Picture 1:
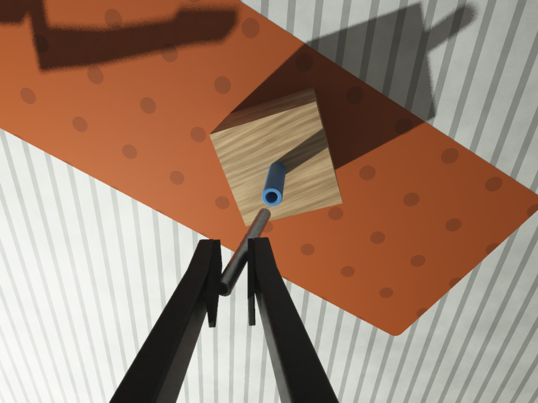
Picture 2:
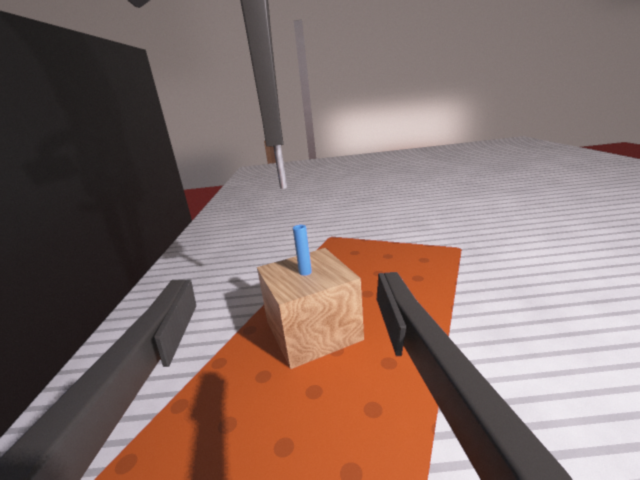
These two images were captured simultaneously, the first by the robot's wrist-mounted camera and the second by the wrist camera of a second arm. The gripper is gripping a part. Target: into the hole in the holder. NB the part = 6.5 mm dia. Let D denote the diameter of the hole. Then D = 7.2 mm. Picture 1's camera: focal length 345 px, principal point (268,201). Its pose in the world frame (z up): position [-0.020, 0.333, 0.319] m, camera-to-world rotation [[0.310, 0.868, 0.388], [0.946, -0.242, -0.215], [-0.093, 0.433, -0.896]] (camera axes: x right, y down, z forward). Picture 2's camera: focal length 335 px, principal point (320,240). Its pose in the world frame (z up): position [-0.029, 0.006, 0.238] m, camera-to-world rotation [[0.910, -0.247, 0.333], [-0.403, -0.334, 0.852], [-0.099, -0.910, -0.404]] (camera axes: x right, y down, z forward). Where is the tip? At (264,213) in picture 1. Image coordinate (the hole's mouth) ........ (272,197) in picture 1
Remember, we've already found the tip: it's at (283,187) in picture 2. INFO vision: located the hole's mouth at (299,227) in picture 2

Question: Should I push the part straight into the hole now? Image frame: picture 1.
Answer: Not yet. Tilt the part's rear end 8° right, pivoting on its tip. Move the part 2.1 mm right and 9.0 mm farther from the camera. Then guide it straight in.
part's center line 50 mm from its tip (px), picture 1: (232,271)
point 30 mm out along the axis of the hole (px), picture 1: (267,220)
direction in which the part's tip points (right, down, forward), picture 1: [0.24, -0.42, 0.88]
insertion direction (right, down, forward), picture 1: [0.09, -0.43, 0.90]
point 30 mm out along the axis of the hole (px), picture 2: (295,196)
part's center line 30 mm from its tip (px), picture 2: (278,154)
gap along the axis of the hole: 39.9 mm
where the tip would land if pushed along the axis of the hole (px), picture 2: (289,228)
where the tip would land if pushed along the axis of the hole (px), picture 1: (271,183)

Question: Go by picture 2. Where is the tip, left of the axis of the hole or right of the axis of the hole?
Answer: left

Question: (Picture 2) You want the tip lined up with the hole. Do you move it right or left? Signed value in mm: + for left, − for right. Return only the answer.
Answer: -9.2
